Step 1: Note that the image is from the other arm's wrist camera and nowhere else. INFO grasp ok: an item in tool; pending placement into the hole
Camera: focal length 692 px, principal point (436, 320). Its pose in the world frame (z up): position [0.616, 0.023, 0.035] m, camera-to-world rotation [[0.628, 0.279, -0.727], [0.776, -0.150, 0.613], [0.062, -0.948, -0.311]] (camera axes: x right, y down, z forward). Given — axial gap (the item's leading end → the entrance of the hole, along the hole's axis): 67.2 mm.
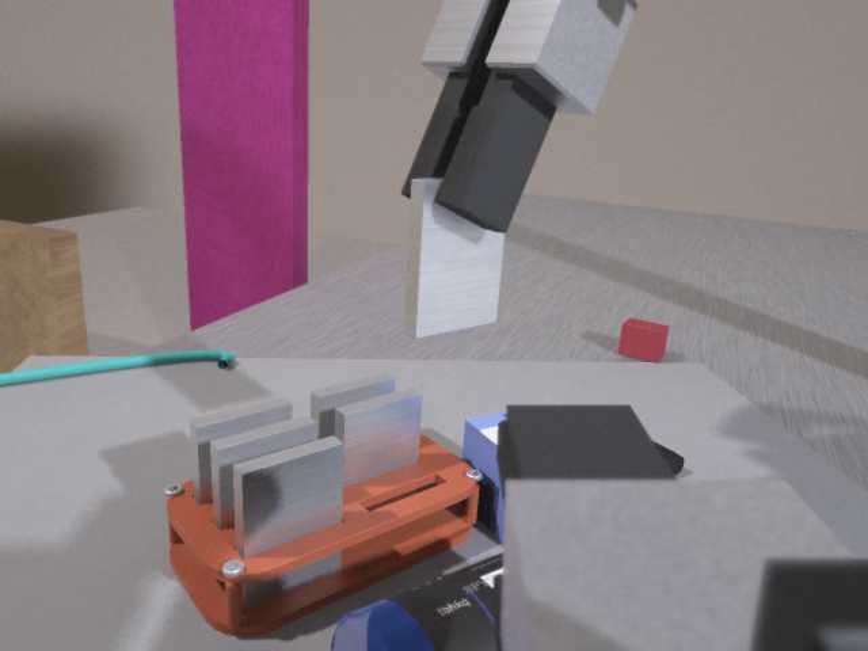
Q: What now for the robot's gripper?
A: Move the item 13.2 mm to the left and 3.2 mm further from the camera. Then push it straight in.
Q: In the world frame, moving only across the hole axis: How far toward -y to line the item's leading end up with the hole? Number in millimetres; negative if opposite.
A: 8.1
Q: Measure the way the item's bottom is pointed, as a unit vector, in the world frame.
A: [0.00, 0.00, -1.00]
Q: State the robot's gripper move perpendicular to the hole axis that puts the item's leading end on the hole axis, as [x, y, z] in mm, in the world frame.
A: [-10.9, -8.1, 0.0]
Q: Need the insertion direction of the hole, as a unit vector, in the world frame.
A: [0.00, 0.00, -1.00]
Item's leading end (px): (451, 327)
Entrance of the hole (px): (404, 490)
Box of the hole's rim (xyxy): [358, 472, 448, 511]
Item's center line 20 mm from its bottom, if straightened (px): (455, 270)
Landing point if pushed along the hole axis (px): (439, 497)
